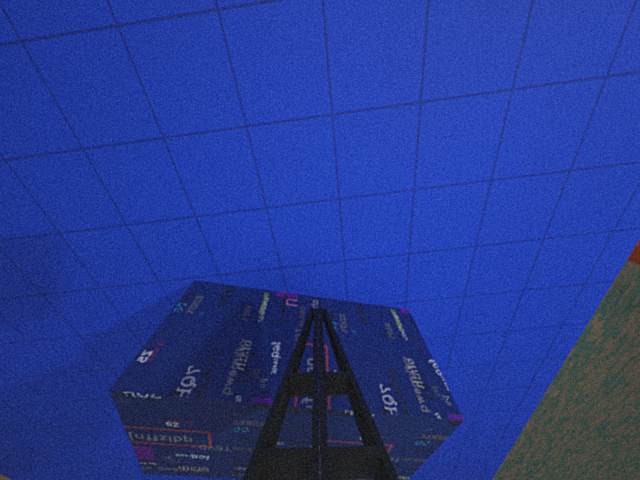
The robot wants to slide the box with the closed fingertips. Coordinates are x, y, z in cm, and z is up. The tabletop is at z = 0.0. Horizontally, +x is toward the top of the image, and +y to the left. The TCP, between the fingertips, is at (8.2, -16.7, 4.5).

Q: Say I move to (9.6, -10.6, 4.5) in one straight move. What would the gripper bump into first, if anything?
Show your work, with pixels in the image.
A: Path of the gripper's tip: (318, 312) to (150, 287)
Height above the table: 4.5 cm to 4.5 cm
Nothing is in the way.
Answer: Nothing

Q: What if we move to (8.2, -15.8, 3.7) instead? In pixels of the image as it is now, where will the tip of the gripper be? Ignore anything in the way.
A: (295, 298)

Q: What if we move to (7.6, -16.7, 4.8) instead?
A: (318, 329)

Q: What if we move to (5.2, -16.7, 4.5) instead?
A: (318, 359)

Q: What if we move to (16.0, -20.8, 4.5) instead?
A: (484, 70)
